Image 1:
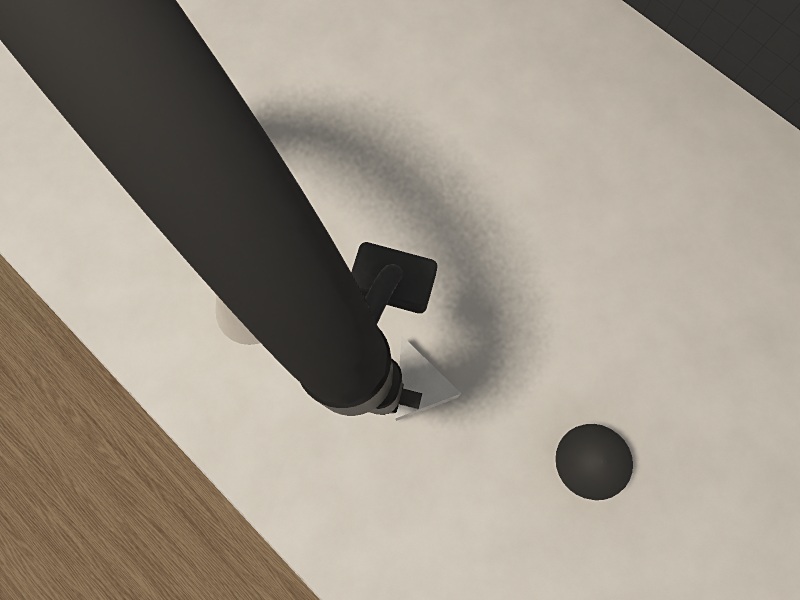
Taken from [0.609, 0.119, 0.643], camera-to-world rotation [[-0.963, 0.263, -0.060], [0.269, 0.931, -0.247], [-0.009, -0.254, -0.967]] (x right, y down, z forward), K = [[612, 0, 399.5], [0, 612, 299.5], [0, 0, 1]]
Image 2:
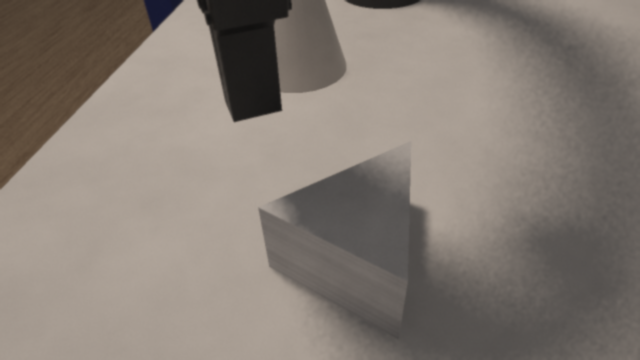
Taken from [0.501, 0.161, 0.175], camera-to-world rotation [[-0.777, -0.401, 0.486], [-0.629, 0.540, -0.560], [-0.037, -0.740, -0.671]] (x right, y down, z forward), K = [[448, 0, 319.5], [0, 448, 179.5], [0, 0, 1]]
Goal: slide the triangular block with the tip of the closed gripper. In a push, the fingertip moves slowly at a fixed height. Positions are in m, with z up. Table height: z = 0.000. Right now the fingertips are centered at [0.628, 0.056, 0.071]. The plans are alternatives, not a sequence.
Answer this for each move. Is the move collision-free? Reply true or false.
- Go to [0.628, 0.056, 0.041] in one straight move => true
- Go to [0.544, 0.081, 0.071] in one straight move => true
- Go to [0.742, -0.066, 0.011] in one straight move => false
